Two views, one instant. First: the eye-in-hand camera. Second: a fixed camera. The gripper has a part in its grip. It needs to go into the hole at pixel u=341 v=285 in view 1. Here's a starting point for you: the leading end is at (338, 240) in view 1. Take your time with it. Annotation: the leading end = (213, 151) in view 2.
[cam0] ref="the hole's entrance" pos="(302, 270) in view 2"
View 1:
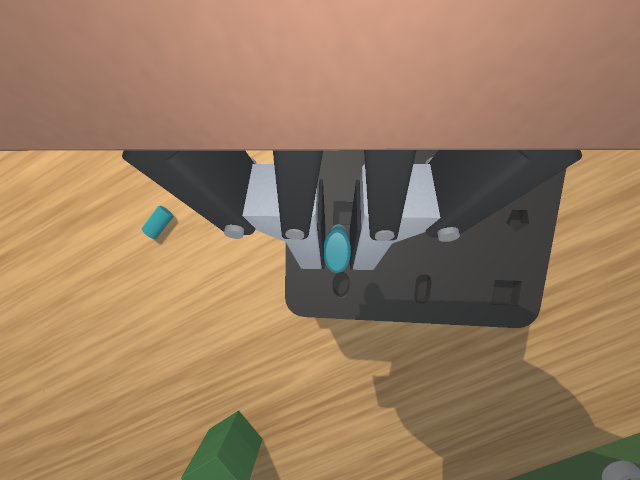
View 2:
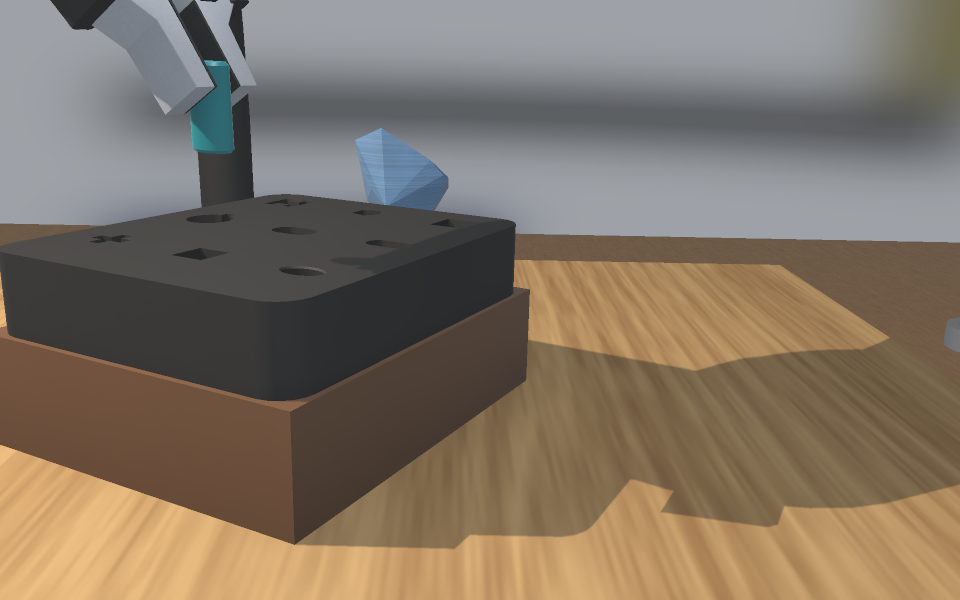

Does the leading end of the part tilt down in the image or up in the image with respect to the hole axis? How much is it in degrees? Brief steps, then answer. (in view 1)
Leading end at (338, 240)
20 mm back along its center line: (337, 248)
If it were straight, that would be at (339, 247)
The difference has a component of 0.6 px down in the image
At about 2.7 px/mm, that's 0.6 / 2.7 = 0.2 mm
Its tail end leans asin(0.2 / 20) = 1° that way, so its leading end points up in the image
Final answer: 1° up
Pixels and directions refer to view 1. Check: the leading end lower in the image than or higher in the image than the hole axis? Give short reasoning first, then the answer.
Leading end at (338, 240), hole at (341, 285)
Gap along the axis ≈ 35.4 mm
Pushed straight in, it lands at (337, 233)
Its miss has a component of 51.4 px up in the image
Scale that way ≈ 1.63 px/mm
Offset = 51.4 / 1.63 = 31.5 mm
Final answer: Higher
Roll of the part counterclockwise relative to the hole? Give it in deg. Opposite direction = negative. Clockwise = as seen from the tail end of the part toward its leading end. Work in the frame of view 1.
+2
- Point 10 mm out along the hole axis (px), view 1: (341, 290)
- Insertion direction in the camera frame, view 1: [0.04, -0.16, 0.99]
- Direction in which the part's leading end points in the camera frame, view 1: [0.08, -0.17, 0.98]
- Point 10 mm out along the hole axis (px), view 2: (301, 239)
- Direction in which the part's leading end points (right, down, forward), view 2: [-0.02, 0.95, 0.30]
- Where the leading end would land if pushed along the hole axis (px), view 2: (219, 260)
